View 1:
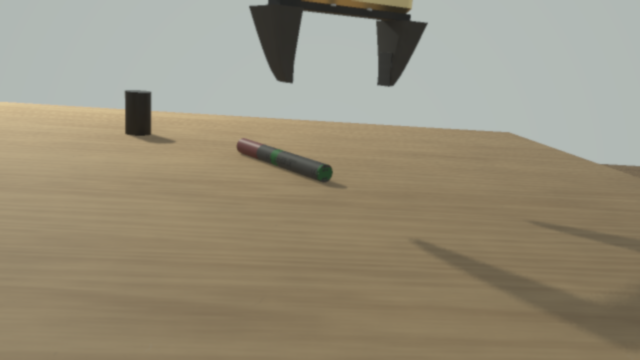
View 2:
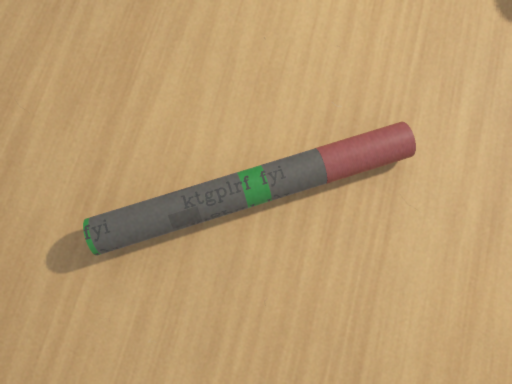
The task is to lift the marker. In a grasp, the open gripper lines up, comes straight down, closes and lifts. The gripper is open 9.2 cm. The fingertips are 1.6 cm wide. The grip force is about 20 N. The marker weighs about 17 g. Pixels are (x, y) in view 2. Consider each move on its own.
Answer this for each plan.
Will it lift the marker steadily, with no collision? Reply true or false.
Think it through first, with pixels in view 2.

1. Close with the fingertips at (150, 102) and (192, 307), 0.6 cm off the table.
Way in: clear.
The fingers overlap it by 1.0 cm from their tips.
Width at the pads: 1.5 cm
Once gripped, the pads press on it head-on.
Weight: about 17 g
Center of mass: (254, 186), 3.6 cm horizontally from the middle of where it's gripped
The pads can hold that.
Answer: true

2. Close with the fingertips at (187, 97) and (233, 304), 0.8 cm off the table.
Way in: clear.
The fingers overlap it by 0.8 cm from their tips.
Width at the pads: 1.6 cm
Once gripped, the pads press on it head-on.
Weight: about 17 g
Center of mass: (254, 186), 2.0 cm horizontally from the middle of where it's gripped
The pads can hold that.
Answer: true
